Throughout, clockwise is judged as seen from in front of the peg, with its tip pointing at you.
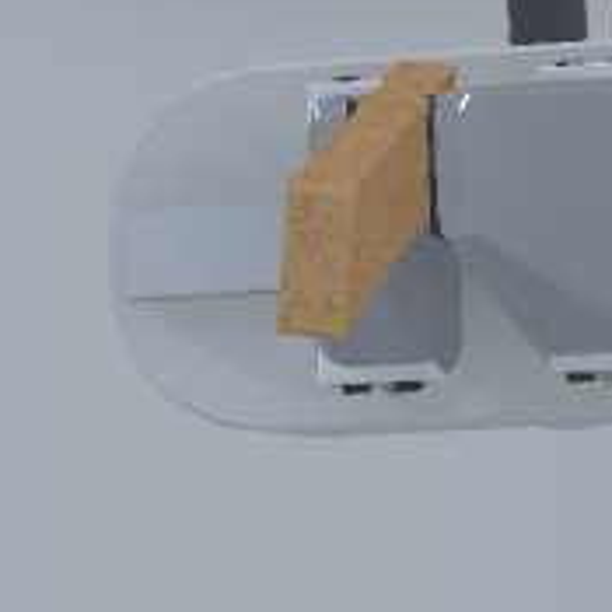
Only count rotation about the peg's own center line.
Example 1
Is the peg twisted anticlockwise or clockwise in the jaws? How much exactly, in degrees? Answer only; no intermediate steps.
Clockwise, 9.2°
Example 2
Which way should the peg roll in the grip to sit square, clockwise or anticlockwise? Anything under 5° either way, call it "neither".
Anticlockwise
